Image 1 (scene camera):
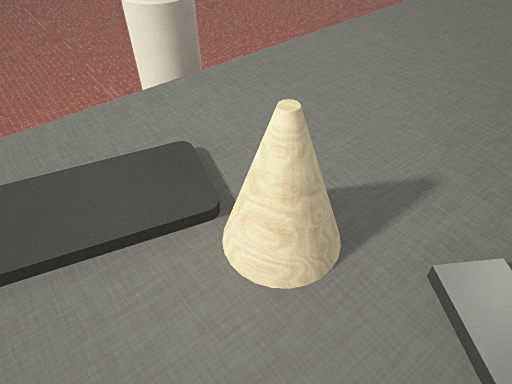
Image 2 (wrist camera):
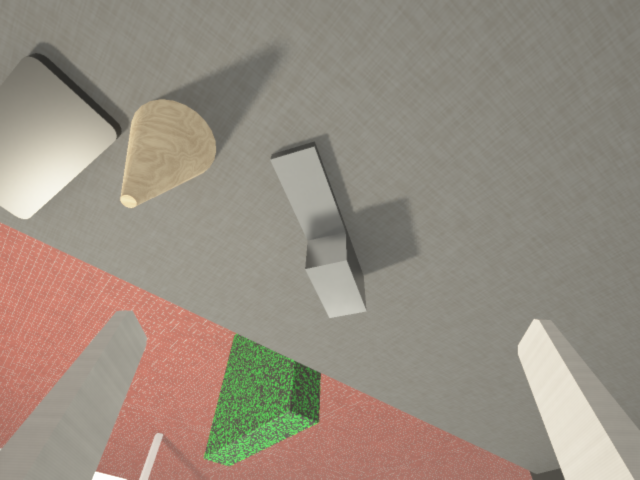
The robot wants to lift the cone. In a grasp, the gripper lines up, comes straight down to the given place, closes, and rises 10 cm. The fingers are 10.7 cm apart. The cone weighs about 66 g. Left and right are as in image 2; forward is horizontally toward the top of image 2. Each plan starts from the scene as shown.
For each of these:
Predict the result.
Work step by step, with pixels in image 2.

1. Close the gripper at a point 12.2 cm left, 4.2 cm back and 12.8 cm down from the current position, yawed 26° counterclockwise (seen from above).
Open fingertips: [77, 221] and [205, 160]
Their height above the table: 7.7 cm
Way in: clear.
The fingers overlap it by 0.7 cm from their tips.
Width at the pads: 1.4 cm
Once gripped, the pads press on it about 20° from head-on.
Weight: about 66 g
Center of mass: [163, 155], 0.0 cm horizontally from the middle of where it's gripped
The pads can hold that.
Answer: It's held firmly, and lifts cleanly.

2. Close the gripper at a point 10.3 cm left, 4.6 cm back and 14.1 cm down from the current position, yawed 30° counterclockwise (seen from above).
Open fingertips: [121, 220] and [238, 151]
Their height above the table: 6.4 cm
Way in: clear.
The fingers overlap it by 1.6 cm from their tips.
They only catch its edge, so the first finger pushes it aside.
Answer: A finger catches its edge, and pushes it aside.

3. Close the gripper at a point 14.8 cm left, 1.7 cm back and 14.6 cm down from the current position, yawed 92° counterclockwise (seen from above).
Open fingertips: [49, 47] and [126, 212]
Their height above the table: 5.9 cm
Way in: clear.
Between the pads: nothing. They close 0.2 cm to the side of it.
Answer: The fingers miss it, and close on air.

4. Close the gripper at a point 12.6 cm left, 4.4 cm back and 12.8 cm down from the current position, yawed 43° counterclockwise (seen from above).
Open fingertips: [94, 239] and [177, 142]
Their height above the table: 7.7 cm
Way in: clear.
The fingers overlap it by 0.6 cm from their tips.
Width at the pads: 1.3 cm
Once gripped, the pads press on it about 20° from head-on.
Weight: about 66 g
Center of mass: [163, 155], 0.0 cm horizontally from the middle of where it's gripped
The pads can hold that.
Answer: It's held firmly, and lifts cleanly.

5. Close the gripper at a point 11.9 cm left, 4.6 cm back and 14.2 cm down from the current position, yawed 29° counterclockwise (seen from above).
Open fingertips: [98, 216] and [214, 151]
Their height above the table: 6.3 cm
Way in: clear.
The fingers overlap it by 2.1 cm from their tips.
Width at the pads: 2.3 cm
Once gripped, the pads press on it about 20° from head-on.
Weight: about 66 g
Center of mass: [163, 155], 0.4 cm horizontally from the middle of where it's gripped
The pads can hold that.
Answer: It's held firmly, and lifts cleanly.
